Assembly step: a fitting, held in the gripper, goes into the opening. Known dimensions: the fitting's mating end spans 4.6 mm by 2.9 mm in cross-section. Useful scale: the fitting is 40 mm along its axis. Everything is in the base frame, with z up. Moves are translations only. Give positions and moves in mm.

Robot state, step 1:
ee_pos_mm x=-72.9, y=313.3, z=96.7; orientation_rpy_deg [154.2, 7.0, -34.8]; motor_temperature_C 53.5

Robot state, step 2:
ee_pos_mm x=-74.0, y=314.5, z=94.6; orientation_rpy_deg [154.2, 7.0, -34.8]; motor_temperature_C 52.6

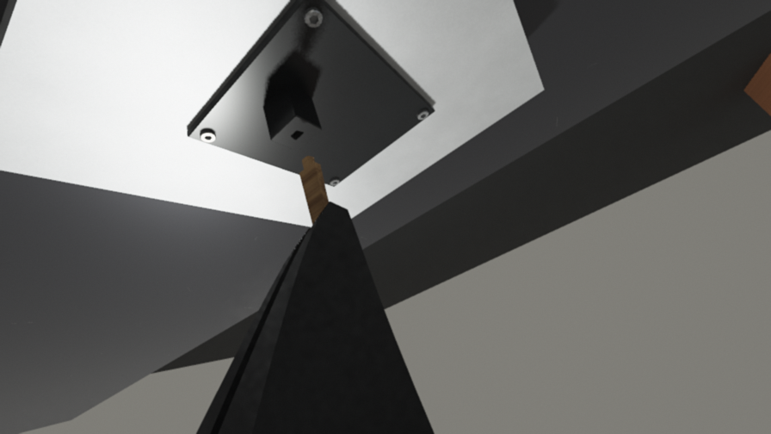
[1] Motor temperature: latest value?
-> 52.6 C

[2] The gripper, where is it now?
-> x=-74.0, y=314.5, z=94.6

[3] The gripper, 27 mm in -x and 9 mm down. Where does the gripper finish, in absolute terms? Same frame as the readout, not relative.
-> x=-101.0, y=314.5, z=85.6
